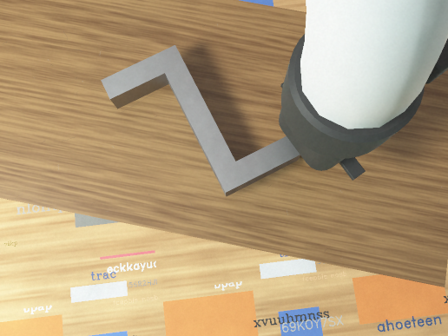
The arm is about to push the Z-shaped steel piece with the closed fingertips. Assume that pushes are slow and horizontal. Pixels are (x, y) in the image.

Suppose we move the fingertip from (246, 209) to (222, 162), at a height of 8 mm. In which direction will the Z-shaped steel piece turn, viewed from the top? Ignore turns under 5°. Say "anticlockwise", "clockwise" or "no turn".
no turn
